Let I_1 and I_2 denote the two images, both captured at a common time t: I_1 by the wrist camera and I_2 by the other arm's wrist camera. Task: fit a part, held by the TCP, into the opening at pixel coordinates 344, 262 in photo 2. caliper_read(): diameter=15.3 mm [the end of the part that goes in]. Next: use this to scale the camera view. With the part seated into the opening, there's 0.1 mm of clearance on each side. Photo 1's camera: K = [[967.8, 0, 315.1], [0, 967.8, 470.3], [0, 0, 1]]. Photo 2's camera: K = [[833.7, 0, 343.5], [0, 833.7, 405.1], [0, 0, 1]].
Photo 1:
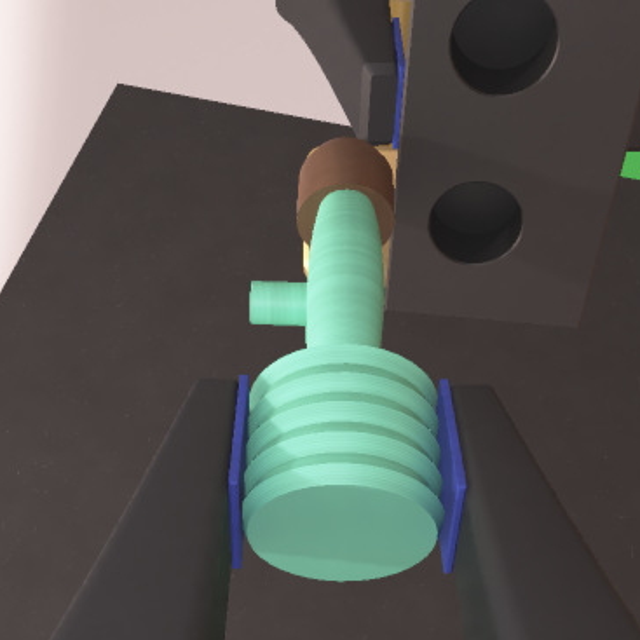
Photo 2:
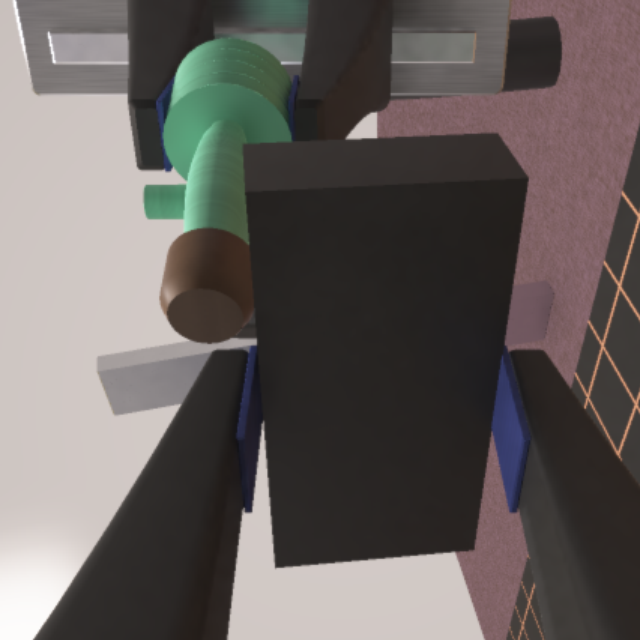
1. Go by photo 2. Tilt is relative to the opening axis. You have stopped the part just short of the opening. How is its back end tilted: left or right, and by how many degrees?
Right, 6°

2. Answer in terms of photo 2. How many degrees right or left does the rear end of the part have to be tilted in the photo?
6° left.

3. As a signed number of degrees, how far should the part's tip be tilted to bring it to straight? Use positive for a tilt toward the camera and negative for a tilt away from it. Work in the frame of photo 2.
+11°

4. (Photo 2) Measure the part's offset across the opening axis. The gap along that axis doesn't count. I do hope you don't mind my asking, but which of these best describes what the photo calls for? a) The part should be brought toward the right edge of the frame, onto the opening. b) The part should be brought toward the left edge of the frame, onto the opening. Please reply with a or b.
a

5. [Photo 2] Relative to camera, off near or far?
Far

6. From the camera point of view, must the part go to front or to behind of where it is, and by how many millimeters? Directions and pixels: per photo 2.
To front, 8.6 mm
